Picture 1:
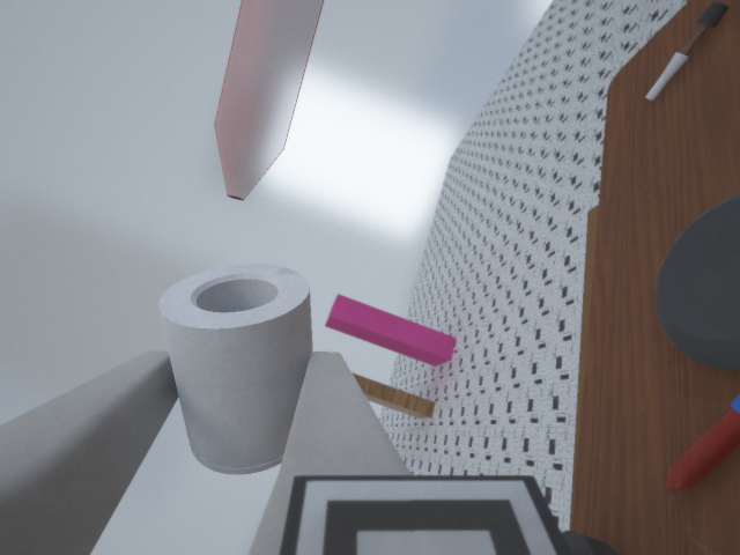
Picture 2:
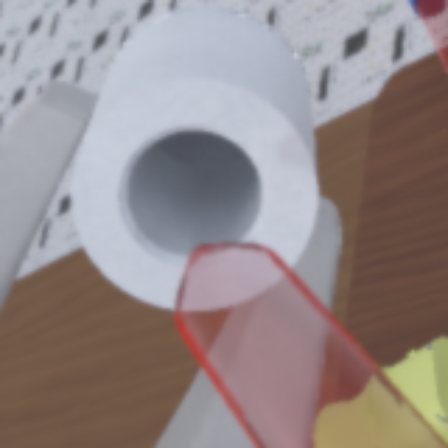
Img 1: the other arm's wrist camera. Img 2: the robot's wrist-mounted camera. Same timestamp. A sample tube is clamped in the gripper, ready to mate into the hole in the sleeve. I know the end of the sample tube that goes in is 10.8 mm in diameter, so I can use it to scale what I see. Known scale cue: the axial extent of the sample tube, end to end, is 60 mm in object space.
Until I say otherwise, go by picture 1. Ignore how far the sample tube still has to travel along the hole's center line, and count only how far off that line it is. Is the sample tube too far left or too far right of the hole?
right
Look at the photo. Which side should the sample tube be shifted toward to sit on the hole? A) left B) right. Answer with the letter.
A
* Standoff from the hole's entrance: 16 mm
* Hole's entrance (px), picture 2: [194, 197]
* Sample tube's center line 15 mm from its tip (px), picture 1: [258, 102]
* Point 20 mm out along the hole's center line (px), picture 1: [222, 174]
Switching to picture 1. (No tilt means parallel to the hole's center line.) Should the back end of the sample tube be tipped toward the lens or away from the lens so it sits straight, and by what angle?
Toward the lens, 2°
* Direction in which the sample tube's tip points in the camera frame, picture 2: [-0.37, -0.22, 0.90]
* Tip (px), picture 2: [202, 257]
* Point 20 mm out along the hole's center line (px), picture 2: [182, 279]
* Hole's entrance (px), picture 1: [237, 290]
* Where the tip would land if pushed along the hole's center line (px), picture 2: [209, 193]
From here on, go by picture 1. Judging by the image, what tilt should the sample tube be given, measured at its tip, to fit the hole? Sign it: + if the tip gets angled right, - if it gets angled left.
20°
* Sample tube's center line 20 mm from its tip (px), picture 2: [275, 353]
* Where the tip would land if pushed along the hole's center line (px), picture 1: [246, 288]
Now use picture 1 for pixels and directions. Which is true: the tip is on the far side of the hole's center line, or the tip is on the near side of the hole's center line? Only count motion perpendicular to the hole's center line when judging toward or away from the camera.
Far side
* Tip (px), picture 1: [235, 197]
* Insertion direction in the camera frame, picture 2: [-0.04, -0.23, 0.97]
